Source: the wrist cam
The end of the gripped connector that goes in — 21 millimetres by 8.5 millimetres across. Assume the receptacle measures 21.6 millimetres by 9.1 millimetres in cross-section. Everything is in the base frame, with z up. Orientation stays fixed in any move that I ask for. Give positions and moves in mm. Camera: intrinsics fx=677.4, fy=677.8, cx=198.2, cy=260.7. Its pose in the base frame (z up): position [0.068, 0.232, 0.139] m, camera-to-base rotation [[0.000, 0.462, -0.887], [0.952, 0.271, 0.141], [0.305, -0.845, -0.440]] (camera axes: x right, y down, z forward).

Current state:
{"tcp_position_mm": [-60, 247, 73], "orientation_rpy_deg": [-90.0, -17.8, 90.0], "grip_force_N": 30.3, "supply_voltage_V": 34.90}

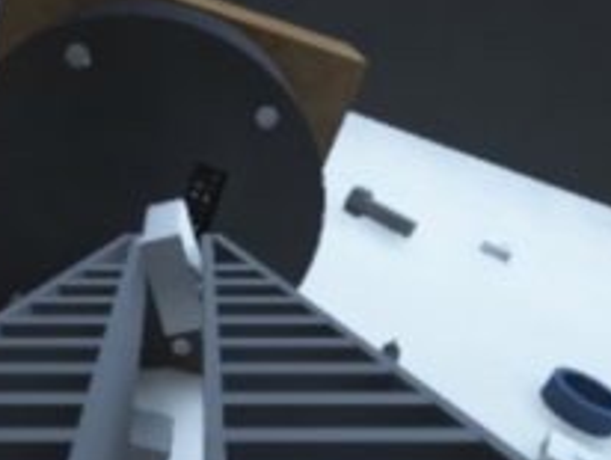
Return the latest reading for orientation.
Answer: [-90.0, -17.8, 90.0]
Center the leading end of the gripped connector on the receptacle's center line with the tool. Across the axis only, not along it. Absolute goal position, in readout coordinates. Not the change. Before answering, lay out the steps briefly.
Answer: Now at [-60, 247, 73]
Move by [0, 5, 2]
x: -60 + 0 = -60
y: 247 + 5 = 252
z: 73 + 2 = 75
Answer: [-60, 252, 75]
